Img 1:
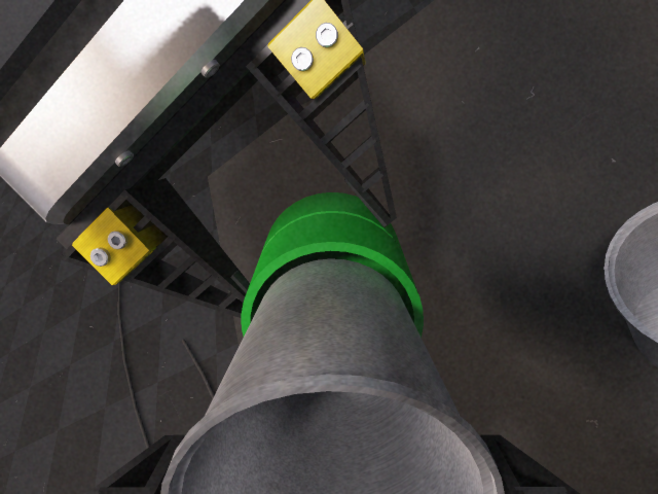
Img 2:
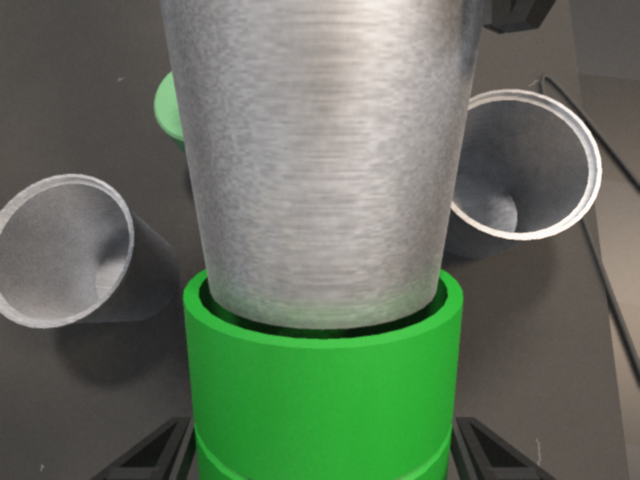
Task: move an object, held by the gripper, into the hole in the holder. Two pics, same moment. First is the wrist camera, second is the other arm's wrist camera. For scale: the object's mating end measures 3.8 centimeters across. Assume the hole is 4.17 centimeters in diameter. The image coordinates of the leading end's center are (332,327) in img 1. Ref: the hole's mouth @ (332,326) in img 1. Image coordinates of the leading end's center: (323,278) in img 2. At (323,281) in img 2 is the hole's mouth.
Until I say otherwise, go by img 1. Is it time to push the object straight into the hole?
Yes. It's lined up and straight, so push it straight in.
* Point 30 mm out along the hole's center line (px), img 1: (332,413)
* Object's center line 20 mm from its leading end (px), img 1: (332,379)
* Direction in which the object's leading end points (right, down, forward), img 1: [0.00, -0.38, 0.92]
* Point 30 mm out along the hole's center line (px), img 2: (323,99)
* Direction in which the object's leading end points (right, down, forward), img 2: [0.00, 0.97, 0.25]
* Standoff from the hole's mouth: 0.5 mm
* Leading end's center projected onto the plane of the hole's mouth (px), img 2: (323,281)
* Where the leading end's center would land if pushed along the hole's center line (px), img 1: (332,326)
